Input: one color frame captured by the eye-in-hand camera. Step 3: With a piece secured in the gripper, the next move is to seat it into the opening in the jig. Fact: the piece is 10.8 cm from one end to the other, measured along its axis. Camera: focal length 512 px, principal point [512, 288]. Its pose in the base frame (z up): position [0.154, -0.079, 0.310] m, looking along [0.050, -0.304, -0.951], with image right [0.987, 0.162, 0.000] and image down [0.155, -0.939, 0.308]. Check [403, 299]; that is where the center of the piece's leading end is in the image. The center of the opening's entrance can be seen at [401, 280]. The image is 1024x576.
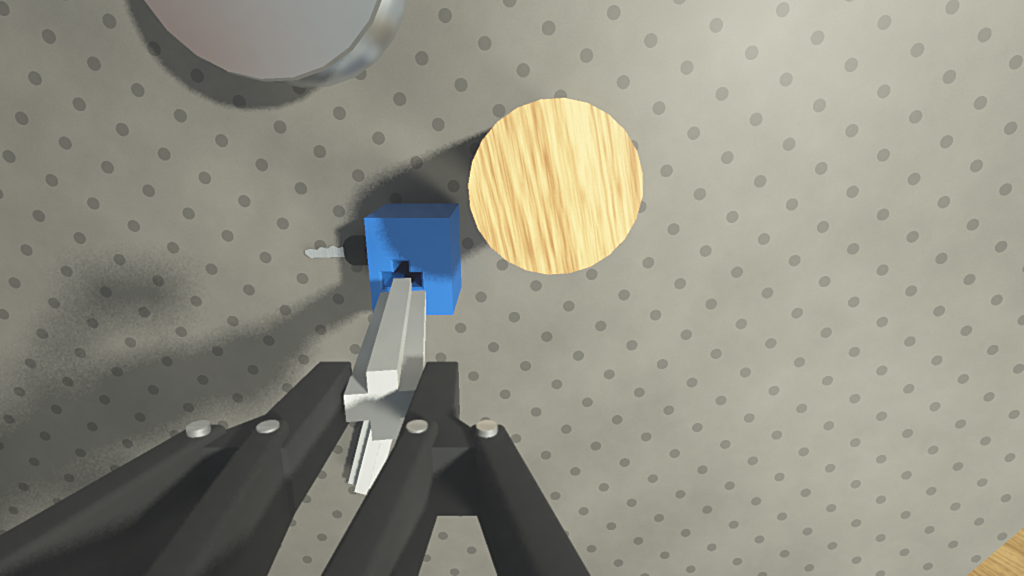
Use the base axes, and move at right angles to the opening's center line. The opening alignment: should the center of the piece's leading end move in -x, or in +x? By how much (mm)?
-x, 7.0 mm
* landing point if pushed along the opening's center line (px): [414, 281]

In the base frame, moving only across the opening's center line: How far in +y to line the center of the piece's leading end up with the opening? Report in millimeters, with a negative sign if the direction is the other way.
-0.6

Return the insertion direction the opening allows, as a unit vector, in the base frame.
[0.00, 0.00, -1.00]
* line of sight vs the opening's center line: 20.9 degrees

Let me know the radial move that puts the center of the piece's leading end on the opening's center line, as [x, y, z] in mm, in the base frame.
[-7.0, -0.6, 0.0]
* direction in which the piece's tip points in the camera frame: [-0.15, -0.25, 0.96]
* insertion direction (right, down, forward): [0.00, -0.31, 0.95]

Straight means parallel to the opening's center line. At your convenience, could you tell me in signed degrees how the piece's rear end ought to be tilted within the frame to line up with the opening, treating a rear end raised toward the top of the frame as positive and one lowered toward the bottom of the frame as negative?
-3.2°

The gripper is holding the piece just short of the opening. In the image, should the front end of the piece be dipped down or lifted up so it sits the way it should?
up

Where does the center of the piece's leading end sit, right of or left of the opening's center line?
right

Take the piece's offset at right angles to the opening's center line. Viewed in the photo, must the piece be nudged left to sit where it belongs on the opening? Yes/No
Yes

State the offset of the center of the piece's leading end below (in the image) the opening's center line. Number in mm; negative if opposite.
+0.5

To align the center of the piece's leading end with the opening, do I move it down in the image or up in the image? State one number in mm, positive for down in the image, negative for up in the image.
-0.5

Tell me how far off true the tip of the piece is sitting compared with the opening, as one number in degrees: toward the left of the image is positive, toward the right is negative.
8.8°

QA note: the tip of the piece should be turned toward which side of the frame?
Right

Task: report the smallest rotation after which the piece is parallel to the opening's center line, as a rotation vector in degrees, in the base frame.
[5, -8, 0]
